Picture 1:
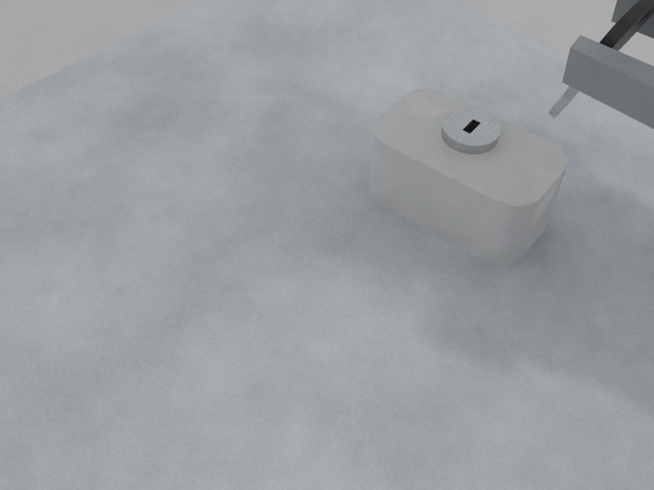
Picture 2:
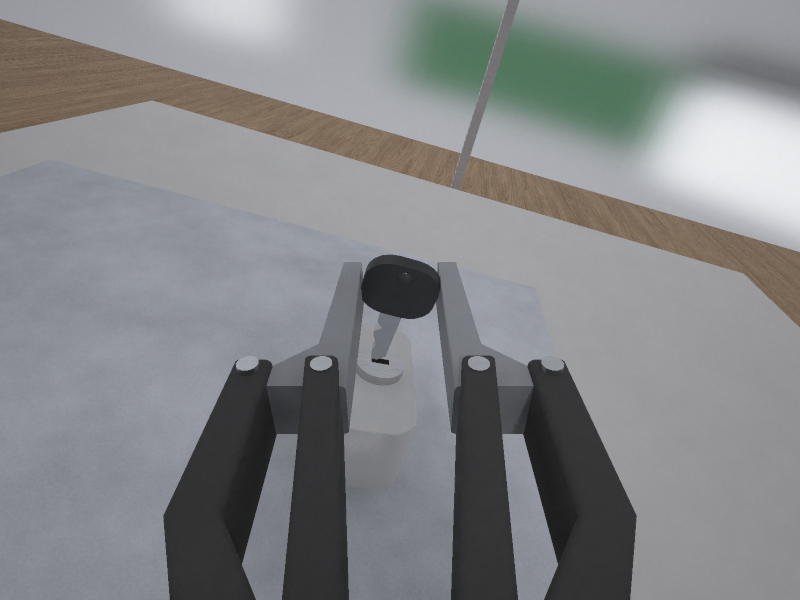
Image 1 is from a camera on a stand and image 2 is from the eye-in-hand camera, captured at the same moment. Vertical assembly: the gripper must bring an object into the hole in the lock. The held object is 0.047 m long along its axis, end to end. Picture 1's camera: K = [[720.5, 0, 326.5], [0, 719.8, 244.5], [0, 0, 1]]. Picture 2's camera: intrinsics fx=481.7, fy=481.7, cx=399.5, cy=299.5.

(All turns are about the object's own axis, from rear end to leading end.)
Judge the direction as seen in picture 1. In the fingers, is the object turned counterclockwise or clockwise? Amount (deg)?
Clockwise, 8°

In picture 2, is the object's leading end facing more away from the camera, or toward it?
Away

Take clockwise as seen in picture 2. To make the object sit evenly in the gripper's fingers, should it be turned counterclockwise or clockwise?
Counterclockwise

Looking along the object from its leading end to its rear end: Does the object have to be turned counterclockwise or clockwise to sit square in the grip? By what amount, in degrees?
Clockwise, 8°

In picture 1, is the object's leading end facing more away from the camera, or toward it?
Away
